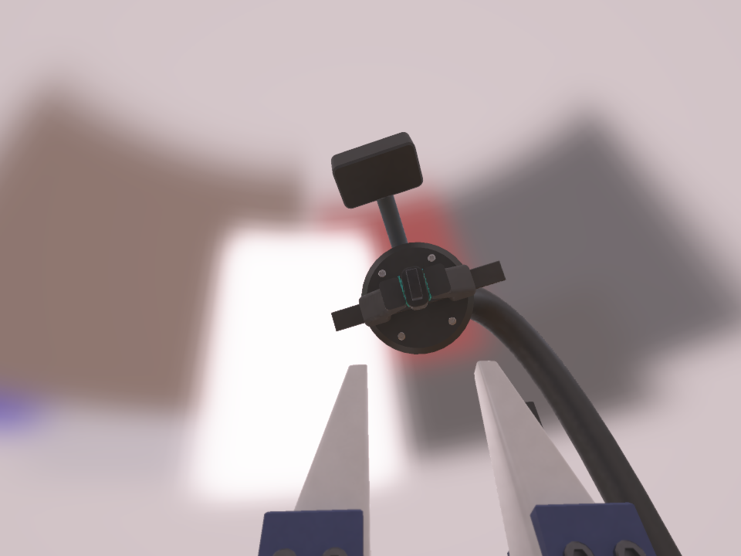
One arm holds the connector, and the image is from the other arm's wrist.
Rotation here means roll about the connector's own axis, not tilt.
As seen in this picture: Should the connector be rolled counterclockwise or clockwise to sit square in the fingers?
counterclockwise
